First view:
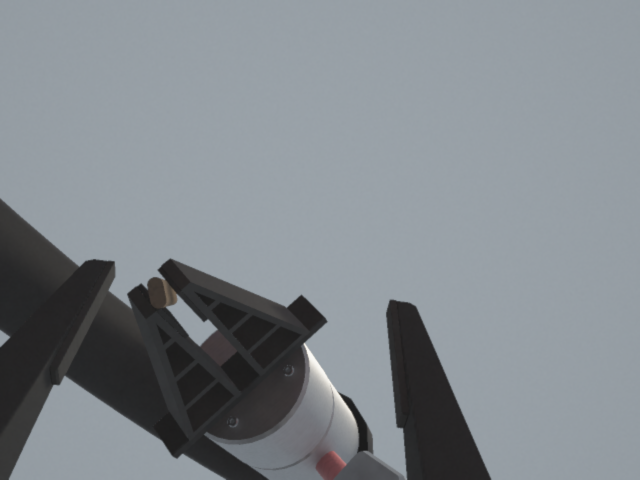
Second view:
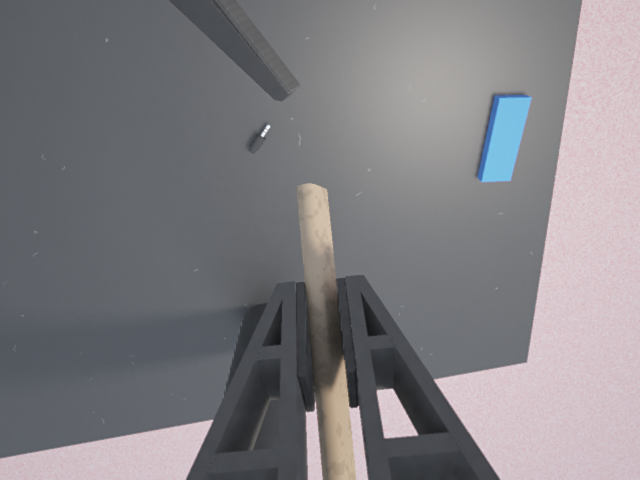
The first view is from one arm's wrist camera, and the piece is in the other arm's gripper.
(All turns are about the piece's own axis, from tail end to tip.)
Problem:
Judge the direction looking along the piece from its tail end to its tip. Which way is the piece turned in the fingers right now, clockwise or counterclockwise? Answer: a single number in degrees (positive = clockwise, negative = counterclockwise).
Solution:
-28
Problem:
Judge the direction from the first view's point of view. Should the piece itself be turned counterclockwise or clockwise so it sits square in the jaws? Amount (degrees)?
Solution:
Counterclockwise, 28°
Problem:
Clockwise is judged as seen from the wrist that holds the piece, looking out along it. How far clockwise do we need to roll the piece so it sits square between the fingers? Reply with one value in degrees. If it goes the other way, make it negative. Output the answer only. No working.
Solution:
28
